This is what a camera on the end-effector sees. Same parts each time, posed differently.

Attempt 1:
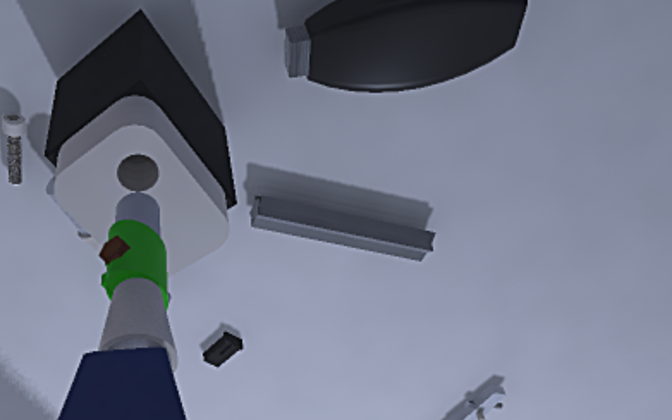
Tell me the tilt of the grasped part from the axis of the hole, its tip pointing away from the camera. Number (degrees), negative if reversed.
0.0

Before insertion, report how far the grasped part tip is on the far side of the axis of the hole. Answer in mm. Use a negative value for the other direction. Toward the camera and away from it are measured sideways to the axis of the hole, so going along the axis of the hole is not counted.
0.0
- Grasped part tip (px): x=137, y=210
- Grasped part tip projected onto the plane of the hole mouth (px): x=137, y=173

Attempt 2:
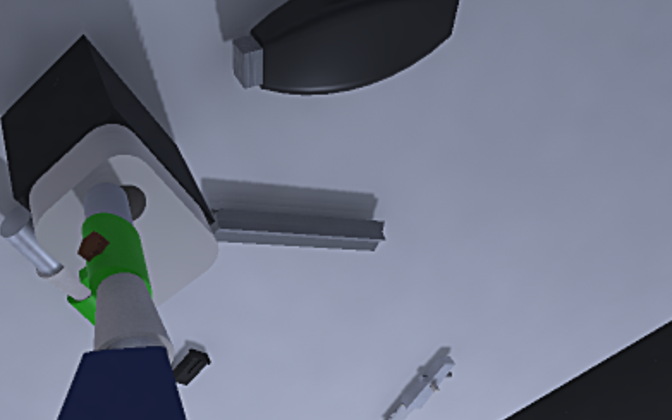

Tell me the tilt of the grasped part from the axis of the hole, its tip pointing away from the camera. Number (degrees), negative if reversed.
-3.0

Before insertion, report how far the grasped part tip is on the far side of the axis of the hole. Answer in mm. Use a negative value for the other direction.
-4.2
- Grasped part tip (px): x=105, y=200
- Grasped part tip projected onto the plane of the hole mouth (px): x=104, y=199

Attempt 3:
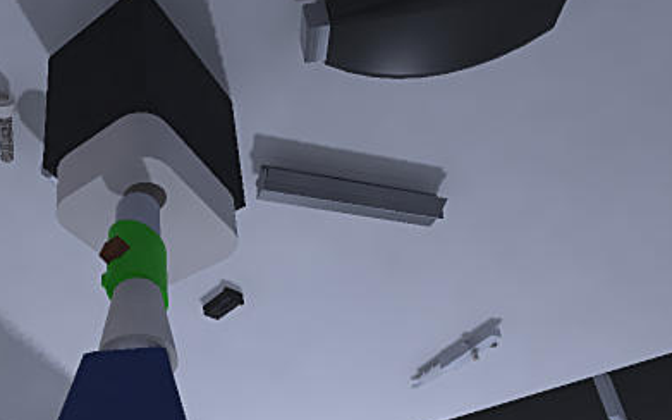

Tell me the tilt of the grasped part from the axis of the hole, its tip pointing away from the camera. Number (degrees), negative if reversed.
12.1

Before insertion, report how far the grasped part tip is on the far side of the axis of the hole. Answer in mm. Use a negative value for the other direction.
0.1
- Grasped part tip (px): x=137, y=210
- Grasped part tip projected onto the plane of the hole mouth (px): x=137, y=199

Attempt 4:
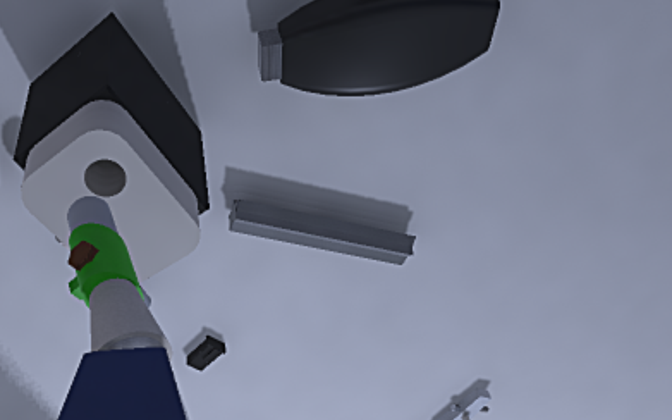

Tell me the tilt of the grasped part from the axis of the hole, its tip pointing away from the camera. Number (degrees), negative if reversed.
2.1

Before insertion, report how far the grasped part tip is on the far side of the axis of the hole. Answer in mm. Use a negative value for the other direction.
1.1
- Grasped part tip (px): x=88, y=214
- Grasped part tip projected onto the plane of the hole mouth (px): x=91, y=180

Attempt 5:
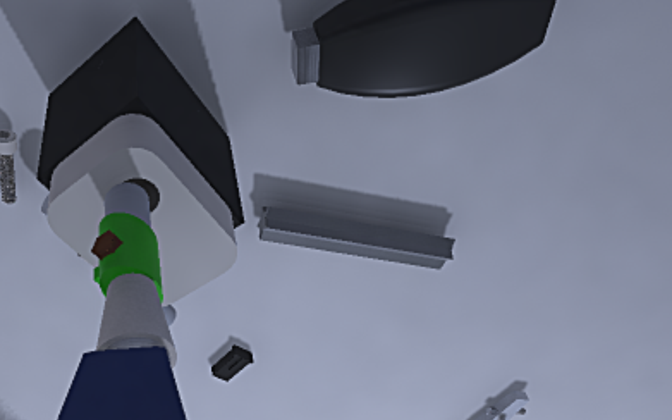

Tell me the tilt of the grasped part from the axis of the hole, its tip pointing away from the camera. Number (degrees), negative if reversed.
-1.9

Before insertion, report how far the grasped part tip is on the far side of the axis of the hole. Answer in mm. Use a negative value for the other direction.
0.6
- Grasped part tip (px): x=126, y=200
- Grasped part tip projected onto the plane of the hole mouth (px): x=126, y=199

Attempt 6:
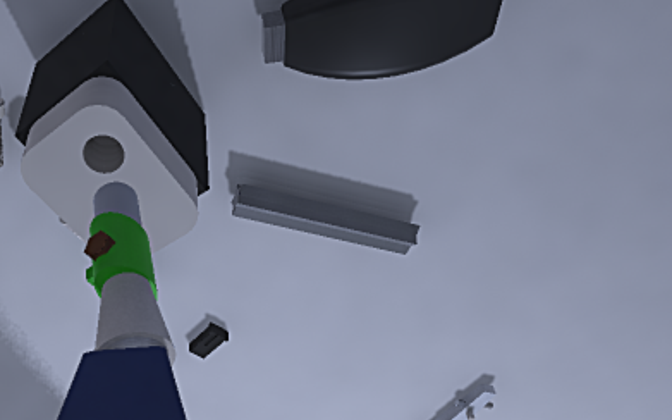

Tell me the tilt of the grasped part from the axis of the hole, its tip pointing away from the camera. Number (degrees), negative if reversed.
-1.6

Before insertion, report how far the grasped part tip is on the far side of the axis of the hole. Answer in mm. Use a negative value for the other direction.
-0.9
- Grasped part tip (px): x=115, y=199
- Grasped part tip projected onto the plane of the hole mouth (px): x=119, y=154

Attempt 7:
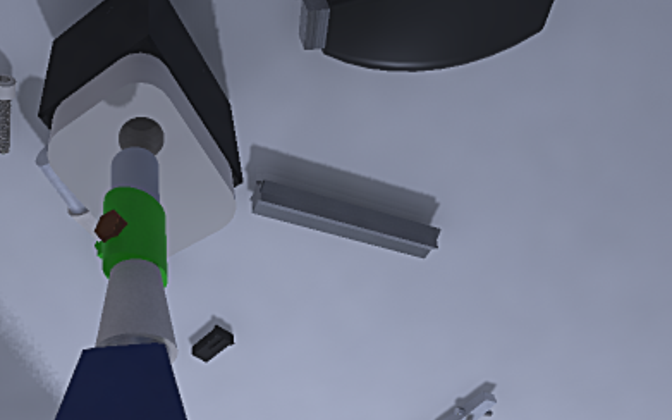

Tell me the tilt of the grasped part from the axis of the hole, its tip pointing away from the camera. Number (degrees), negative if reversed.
-12.7

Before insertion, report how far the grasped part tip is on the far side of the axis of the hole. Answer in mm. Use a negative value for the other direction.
0.1
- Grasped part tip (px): x=134, y=164
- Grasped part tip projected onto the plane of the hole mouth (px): x=135, y=139
